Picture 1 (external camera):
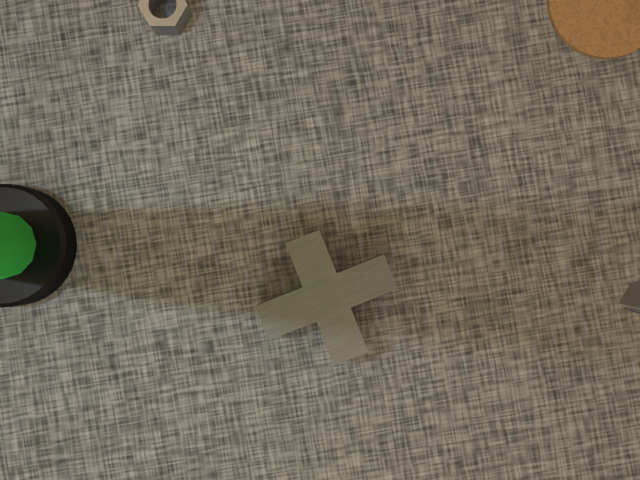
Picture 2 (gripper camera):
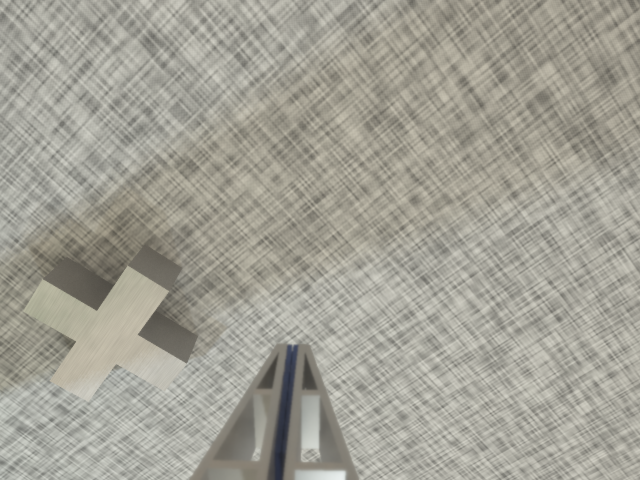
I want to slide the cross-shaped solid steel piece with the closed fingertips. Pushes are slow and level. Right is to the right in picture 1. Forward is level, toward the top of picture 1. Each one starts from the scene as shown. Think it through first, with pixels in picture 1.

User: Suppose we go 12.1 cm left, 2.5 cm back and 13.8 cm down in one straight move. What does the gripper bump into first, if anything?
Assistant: Path of the gripper's tip: (633, 298) to (355, 318)
Height above the table: 15.5 cm to 1.7 cm
After 17.5 cm, a finger hits the cross-shaped solid steel piece at (355, 321).
Answer: The cross-shaped solid steel piece

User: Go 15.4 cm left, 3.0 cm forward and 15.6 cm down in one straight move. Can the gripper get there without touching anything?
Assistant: Path of the gripper's tip: (633, 298) to (309, 243)
Height above the table: 15.5 cm to -0.1 cm
After 19.1 cm, a finger hits the cross-shaped solid steel piece at (326, 250).
Answer: No

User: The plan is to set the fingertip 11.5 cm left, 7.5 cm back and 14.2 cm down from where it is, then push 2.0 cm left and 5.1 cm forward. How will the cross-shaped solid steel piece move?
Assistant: Center of mass: (326, 296)
Path: (363, 387) to (335, 317)
The line of the push goes through the center of mass.
That leaves almost no lever to turn it.
Answer: It slides along with almost no turn.
